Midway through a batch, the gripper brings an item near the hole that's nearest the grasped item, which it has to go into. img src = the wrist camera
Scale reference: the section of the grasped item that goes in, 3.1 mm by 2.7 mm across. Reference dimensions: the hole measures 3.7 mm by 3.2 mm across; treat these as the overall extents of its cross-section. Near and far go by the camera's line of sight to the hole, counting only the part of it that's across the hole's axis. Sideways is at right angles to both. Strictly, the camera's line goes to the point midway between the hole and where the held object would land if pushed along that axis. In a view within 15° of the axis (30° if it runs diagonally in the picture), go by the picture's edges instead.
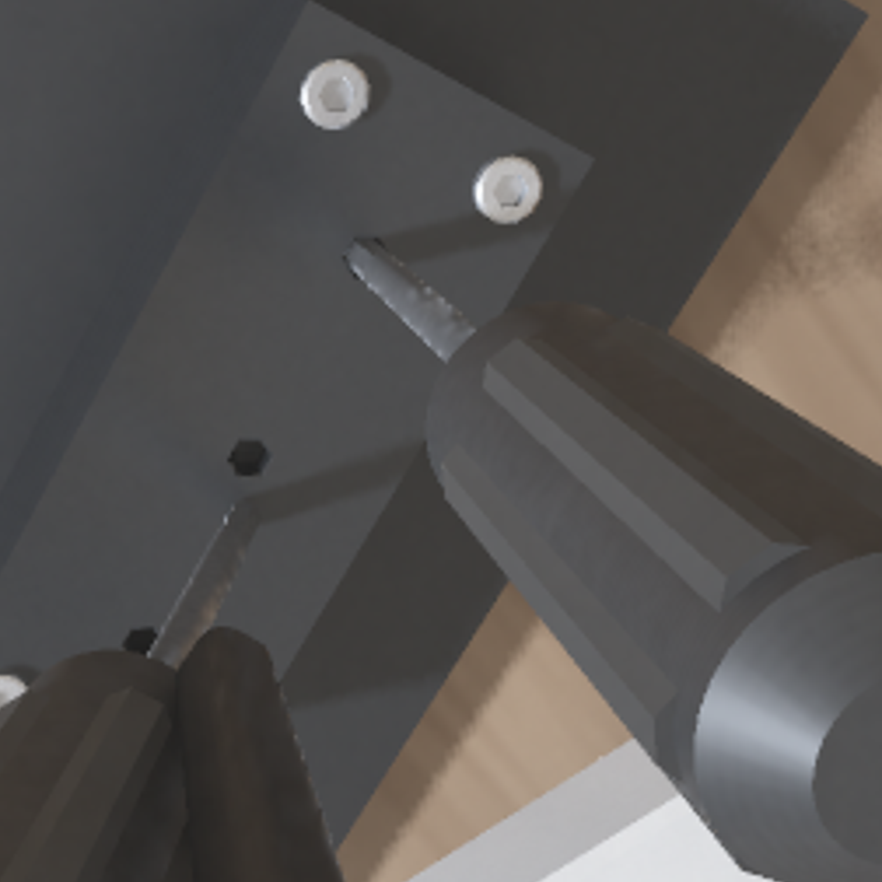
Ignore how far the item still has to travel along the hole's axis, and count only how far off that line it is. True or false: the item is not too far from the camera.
False
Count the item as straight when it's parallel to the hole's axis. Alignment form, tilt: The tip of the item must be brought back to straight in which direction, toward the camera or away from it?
The tip must be brought back 9° toward the camera.
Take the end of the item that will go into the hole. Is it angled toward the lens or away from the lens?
Away from the lens
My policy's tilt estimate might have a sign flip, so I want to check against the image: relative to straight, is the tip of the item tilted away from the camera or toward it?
The tip is tilted away from the camera.
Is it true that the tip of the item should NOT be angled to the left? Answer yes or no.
no
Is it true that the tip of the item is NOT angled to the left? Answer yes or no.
yes
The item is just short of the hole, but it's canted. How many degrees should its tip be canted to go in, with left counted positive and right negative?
+13°
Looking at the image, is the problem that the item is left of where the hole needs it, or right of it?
It's left of it.
